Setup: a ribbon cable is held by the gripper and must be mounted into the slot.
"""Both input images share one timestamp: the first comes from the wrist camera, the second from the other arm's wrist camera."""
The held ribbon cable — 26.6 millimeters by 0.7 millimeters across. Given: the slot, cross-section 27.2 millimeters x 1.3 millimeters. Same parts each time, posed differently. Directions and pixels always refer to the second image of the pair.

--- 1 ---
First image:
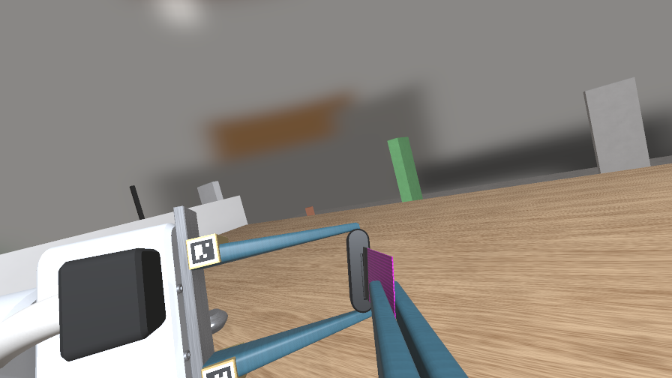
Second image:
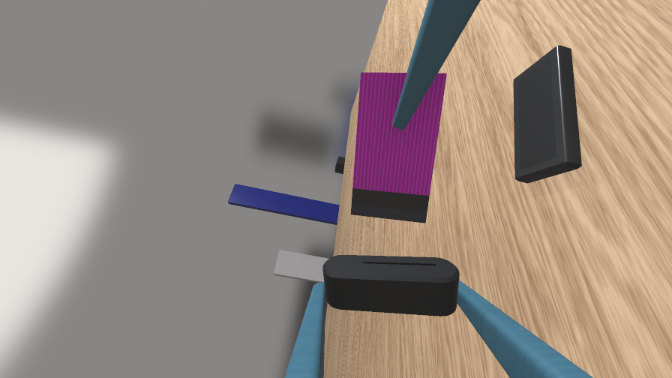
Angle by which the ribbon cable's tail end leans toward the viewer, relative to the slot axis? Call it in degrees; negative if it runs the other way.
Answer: -7

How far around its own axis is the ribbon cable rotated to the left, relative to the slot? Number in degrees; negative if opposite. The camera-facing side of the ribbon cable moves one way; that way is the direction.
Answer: 2

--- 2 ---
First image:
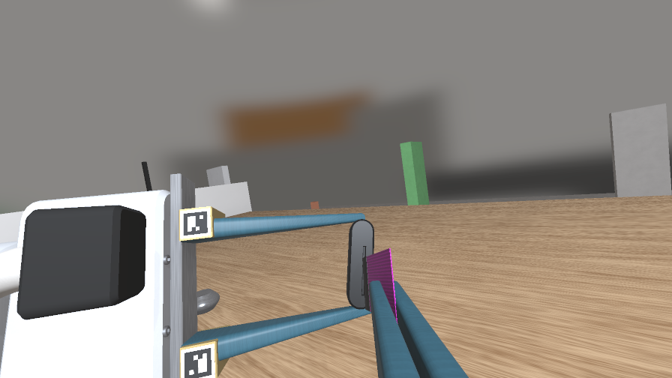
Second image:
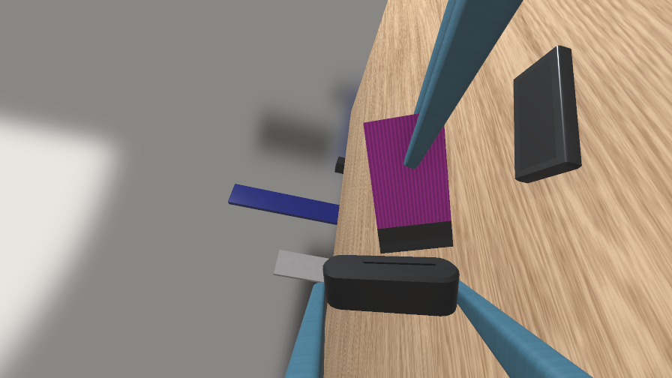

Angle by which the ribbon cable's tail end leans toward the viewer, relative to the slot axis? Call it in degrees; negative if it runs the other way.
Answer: -6

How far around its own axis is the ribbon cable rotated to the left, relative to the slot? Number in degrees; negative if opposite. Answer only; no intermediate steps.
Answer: -5

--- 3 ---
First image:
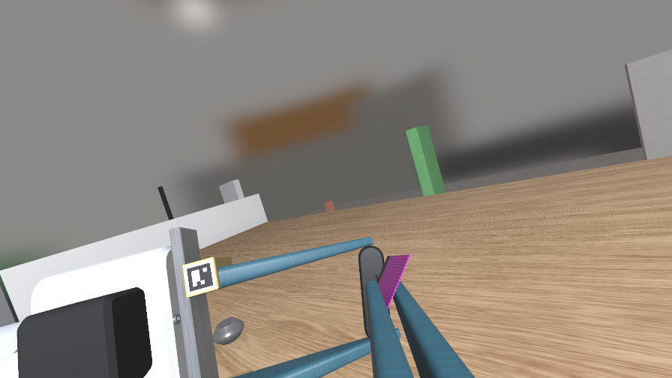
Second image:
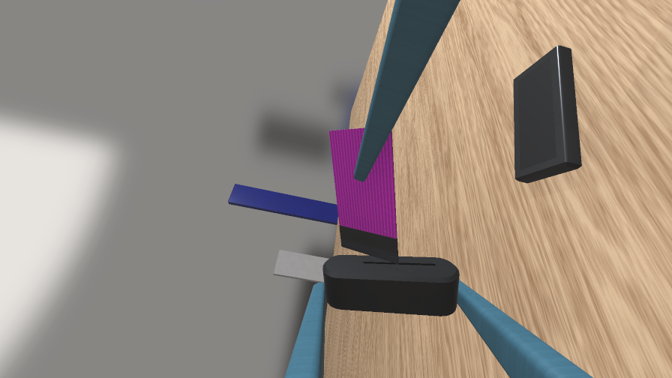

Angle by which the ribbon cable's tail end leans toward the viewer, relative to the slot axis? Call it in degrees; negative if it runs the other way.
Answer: -3

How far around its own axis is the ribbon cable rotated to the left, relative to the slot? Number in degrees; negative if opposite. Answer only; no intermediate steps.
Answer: 31
